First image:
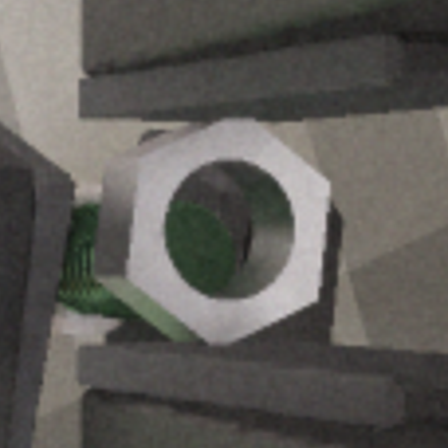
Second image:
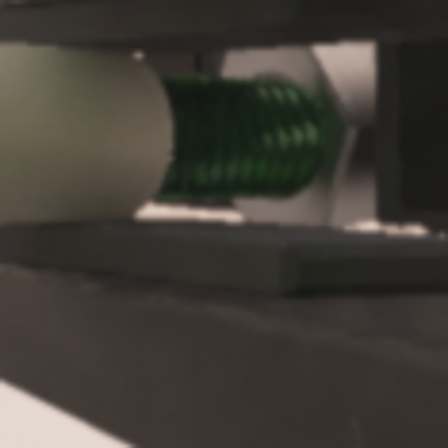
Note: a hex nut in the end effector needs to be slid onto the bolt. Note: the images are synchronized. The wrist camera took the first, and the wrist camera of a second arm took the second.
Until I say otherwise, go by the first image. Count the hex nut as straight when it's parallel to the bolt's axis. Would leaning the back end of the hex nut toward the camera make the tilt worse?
Yes
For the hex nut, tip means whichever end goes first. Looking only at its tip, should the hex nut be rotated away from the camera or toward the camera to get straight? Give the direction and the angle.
Toward the camera, 6°
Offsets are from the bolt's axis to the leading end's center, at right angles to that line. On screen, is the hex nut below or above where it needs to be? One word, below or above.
above
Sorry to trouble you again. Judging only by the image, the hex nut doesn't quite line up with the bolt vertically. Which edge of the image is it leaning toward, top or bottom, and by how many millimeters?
Top, 1.6 mm
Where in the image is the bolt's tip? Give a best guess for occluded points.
x=185, y=261
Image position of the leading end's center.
x=189, y=229
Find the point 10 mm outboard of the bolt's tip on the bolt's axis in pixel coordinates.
x=287, y=264
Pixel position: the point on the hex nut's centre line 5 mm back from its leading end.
x=229, y=229
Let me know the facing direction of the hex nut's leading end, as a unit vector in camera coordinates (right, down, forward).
[-0.40, 0.05, 0.91]
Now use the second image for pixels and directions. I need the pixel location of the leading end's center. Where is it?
x=273, y=136
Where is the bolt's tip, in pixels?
x=287, y=139
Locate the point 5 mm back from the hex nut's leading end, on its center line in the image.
x=342, y=128
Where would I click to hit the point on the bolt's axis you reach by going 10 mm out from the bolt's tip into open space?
x=422, y=142
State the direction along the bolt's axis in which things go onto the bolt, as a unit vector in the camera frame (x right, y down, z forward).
[-0.73, -0.06, -0.68]
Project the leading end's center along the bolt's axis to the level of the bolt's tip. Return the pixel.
x=265, y=136
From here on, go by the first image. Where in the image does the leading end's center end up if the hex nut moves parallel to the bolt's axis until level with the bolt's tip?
x=184, y=229
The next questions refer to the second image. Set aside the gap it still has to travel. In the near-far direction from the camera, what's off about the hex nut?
It's too far from the camera.
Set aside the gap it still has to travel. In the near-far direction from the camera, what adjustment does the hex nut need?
Move it nearer the camera.
